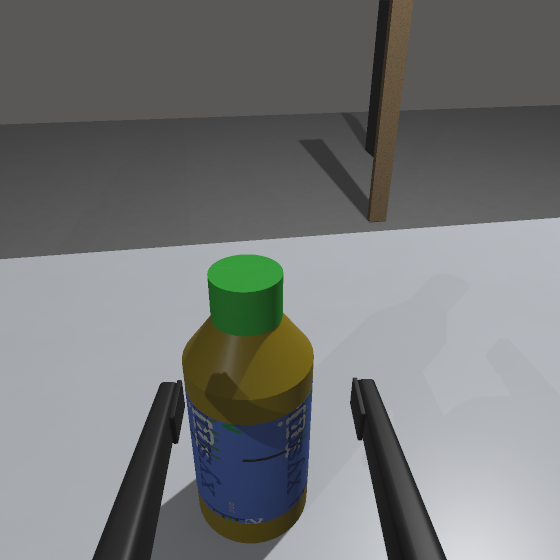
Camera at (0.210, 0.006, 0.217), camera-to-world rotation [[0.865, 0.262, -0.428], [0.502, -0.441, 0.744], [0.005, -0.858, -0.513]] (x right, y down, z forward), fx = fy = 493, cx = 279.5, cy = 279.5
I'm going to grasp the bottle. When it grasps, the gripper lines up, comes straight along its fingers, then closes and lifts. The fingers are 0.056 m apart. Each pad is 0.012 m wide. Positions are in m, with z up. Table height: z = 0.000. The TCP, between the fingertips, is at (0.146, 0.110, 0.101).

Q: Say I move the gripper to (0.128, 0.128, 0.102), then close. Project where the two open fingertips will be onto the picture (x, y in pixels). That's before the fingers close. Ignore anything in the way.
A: (175, 343) and (324, 341)

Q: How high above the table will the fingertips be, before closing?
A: 0.102 m

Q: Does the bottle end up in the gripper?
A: No
